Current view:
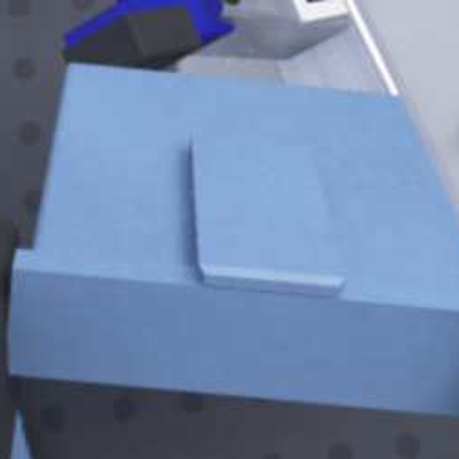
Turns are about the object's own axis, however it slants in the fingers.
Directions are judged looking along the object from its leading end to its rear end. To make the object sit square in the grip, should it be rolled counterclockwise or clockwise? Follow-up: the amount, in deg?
clockwise, 5°
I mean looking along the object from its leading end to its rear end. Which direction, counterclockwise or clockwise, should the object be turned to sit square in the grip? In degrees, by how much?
clockwise, 5°
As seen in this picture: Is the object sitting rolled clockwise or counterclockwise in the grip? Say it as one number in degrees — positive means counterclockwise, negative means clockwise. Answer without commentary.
-5
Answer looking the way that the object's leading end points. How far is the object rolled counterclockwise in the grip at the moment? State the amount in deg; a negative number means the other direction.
-5
